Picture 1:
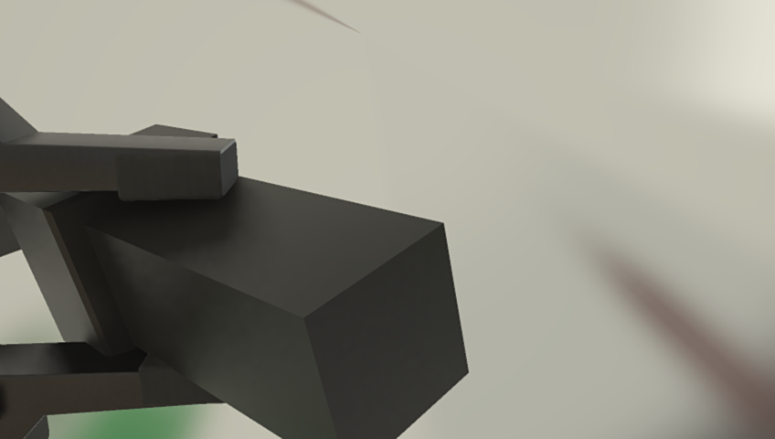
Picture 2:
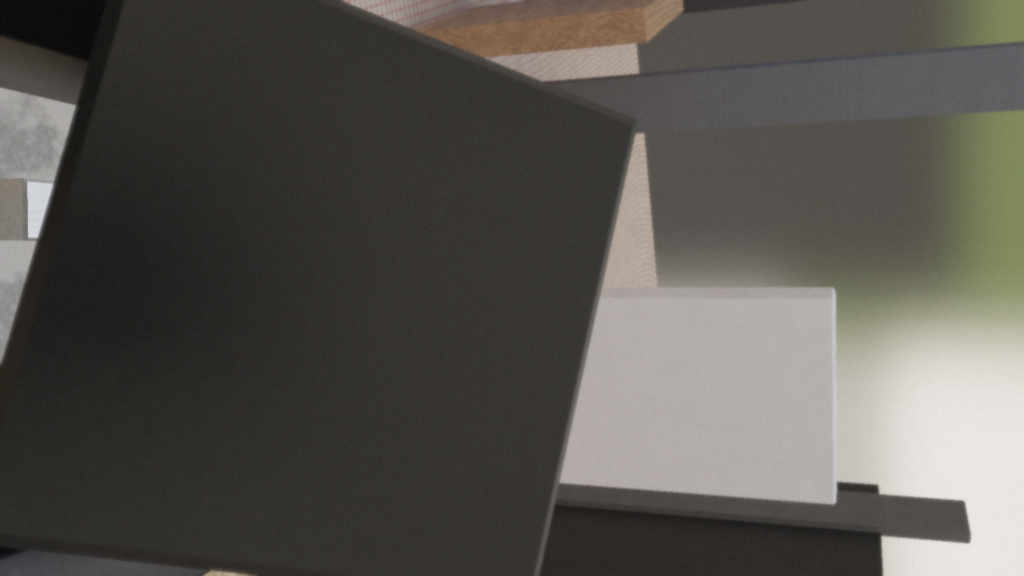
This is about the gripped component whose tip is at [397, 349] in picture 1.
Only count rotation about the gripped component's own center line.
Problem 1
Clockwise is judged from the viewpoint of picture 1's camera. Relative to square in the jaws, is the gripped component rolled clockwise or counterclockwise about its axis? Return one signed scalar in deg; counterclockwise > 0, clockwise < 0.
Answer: 14

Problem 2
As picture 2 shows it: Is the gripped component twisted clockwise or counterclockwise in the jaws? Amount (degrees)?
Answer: Clockwise, 14 deg

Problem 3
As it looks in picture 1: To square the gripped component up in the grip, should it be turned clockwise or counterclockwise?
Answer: Clockwise

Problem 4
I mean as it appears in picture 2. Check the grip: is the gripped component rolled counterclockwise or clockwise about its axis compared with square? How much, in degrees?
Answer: Clockwise, 14 deg
